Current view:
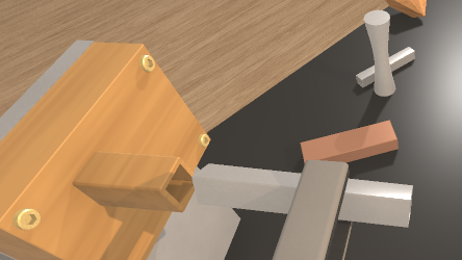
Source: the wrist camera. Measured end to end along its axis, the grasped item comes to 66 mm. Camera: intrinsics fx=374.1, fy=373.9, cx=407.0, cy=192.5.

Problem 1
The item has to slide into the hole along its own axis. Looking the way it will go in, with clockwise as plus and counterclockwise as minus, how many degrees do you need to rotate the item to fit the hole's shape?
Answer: -28°

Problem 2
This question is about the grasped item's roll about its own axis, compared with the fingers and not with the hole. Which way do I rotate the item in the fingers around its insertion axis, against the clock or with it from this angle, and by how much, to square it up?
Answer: Against the clock, 27°

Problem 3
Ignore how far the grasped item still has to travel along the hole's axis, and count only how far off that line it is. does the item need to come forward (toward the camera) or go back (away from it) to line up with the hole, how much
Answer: back, 18.1 mm

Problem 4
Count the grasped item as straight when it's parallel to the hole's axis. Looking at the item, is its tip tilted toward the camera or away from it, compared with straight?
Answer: toward

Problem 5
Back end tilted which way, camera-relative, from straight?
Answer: Away from the camera.

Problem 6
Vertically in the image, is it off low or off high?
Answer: High

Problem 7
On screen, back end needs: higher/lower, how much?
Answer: Higher, 2°
